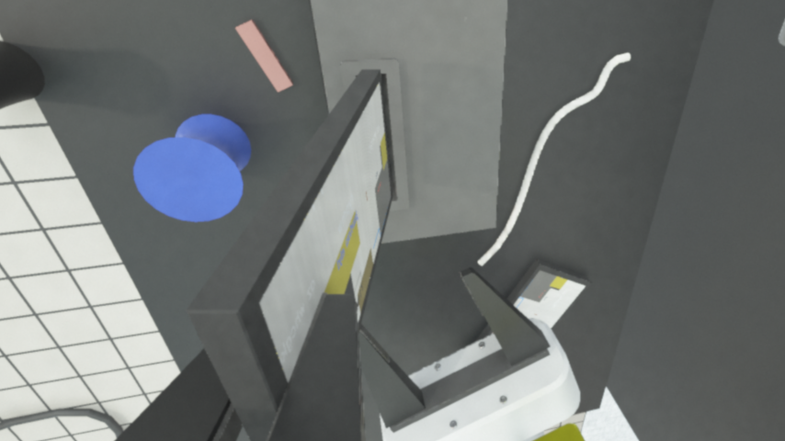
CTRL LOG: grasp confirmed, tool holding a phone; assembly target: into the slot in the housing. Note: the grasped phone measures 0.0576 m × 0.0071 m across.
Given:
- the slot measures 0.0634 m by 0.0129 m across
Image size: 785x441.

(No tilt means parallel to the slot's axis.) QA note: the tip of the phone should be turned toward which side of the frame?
Left
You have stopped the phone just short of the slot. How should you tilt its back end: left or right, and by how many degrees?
Right, 13°
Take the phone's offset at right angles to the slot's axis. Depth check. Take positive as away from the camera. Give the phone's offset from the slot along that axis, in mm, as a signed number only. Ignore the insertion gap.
-9
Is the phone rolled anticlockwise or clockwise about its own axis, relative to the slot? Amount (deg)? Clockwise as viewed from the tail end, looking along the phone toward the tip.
0 deg
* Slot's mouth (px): [378, 143]
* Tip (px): [378, 138]
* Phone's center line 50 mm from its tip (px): [353, 203]
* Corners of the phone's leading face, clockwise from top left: [361, 69], [380, 69], [393, 196], [377, 196]
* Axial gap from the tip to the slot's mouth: 16 mm
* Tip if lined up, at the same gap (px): [380, 157]
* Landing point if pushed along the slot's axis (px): [376, 125]
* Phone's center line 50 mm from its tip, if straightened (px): [389, 197]
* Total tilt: 13 deg
